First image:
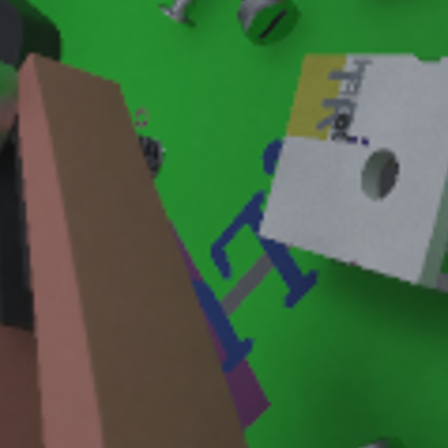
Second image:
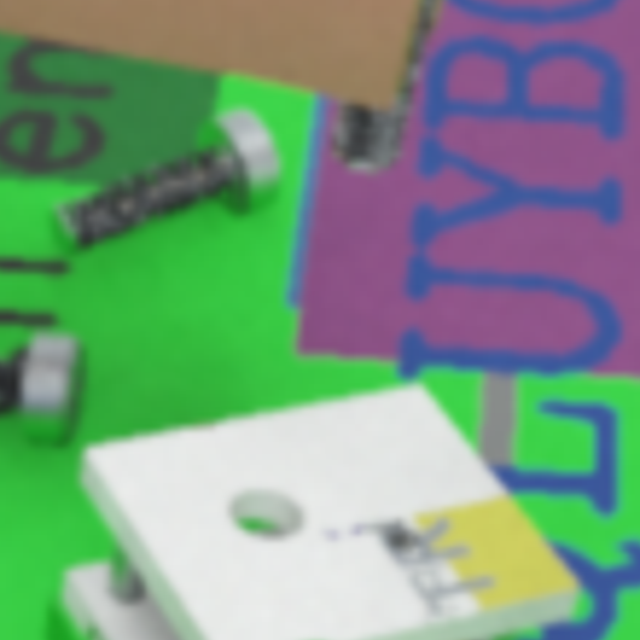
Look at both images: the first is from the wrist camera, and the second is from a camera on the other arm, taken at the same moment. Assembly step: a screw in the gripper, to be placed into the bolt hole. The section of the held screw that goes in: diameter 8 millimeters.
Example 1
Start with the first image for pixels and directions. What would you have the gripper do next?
Shift the screw 10.9 mm toward the top of the picture and 8.4 mm nearer to the camera. Then slide it straight in.
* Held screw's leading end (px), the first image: (151, 163)
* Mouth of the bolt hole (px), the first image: (379, 174)
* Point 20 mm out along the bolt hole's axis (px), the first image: (302, 144)
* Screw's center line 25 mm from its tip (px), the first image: (14, 120)
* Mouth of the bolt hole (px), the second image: (266, 514)
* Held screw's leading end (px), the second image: (364, 151)
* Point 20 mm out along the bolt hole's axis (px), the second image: (296, 380)
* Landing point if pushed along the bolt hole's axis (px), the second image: (298, 447)
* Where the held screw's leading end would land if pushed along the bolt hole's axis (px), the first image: (331, 221)
